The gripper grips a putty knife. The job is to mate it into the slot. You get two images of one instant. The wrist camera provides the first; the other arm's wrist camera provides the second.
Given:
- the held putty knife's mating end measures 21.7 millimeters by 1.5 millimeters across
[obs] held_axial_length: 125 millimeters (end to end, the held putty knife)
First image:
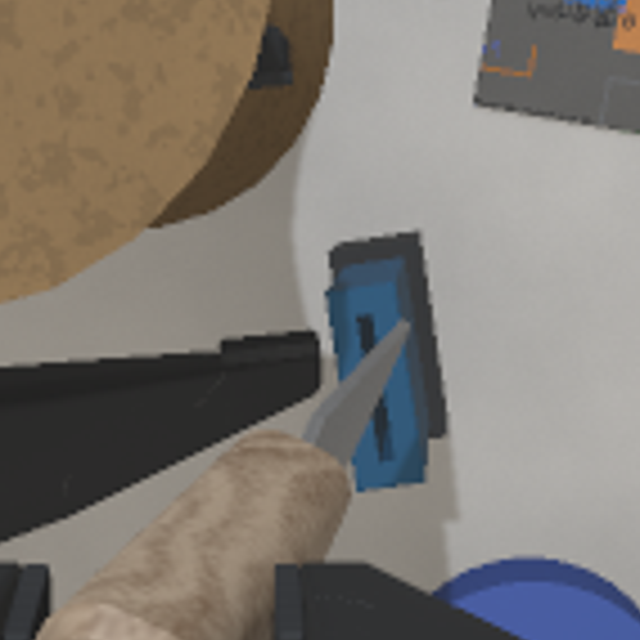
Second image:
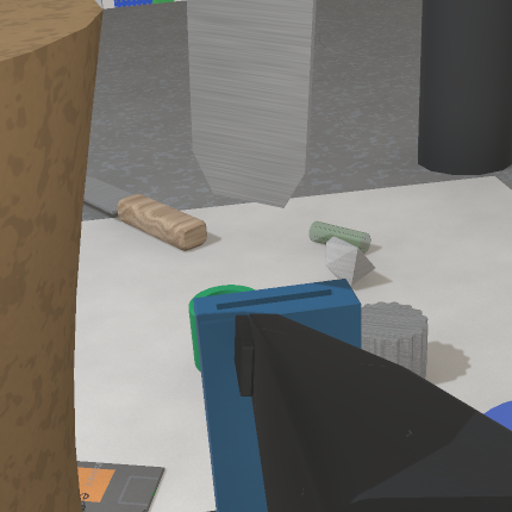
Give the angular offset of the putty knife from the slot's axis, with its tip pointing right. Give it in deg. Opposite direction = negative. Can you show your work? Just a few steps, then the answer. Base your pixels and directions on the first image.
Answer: Tip at [383, 382]
50 mm back along its center line: [309, 471]
If it were straight, that would be at [368, 442]
The difference has a component of 59.4 px left
At about 8.99 px/mm, that's 59.4 / 8.99 = 6.6 mm
Its rear end leans asin(6.6 / 50) = 8° that way, so its tip points right
Answer: 8

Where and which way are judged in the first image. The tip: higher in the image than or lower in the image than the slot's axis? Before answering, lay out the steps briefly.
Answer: Tip at [383, 382], slot at [375, 388]
Gap along the axis ≈ 19.9 mm
Pushed straight in, it lands at [388, 364]
Its miss has a component of 24.6 px toward the top of the picture
Scale that way ≈ 6.59 px/mm
Offset = 24.6 / 6.59 = 3.7 mm
Answer: Higher

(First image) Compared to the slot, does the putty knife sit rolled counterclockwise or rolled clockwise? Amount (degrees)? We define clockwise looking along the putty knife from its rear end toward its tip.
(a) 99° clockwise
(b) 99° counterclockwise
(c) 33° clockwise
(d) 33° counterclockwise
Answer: c

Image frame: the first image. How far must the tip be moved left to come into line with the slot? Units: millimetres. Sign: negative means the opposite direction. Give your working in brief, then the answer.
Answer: Tip at [383, 382], slot at [375, 388]
Gap along the axis ≈ 19.9 mm
Pushed straight in, it lands at [388, 364]
Its miss has a component of 12.7 px right
Scale that way ≈ 6.67 px/mm
Offset = 12.7 / 6.67 = 1.9 mm
Answer: 1.9

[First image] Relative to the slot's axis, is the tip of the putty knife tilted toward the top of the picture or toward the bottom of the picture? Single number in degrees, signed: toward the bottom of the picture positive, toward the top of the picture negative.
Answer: -4
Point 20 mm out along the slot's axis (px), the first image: [370, 408]
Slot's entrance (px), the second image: [274, 299]
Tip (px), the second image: [248, 199]
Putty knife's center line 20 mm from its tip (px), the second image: [249, 95]
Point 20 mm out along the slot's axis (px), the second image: [269, 202]
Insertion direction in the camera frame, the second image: [0.08, 0.89, 0.45]
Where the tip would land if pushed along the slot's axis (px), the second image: [255, 295]

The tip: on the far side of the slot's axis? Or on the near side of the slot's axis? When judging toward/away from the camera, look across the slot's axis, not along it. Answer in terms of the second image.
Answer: Far side

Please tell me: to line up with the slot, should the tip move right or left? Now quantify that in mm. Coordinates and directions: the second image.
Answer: 3.7 mm right

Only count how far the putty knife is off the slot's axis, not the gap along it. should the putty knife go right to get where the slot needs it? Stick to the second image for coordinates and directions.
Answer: yes
